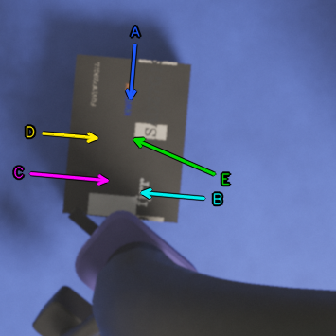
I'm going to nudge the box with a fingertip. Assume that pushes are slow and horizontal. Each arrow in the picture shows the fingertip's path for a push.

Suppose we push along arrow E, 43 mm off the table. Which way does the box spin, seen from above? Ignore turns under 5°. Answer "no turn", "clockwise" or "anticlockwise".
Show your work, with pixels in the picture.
The push goes from (213, 174) to (135, 139).
In the picture, it goes mostly left.
The center of mass is at (126, 139).
The push's line passes through the center of mass.
Pushing left, through the center of mass, slides it with almost no turn.
Answer: no turn
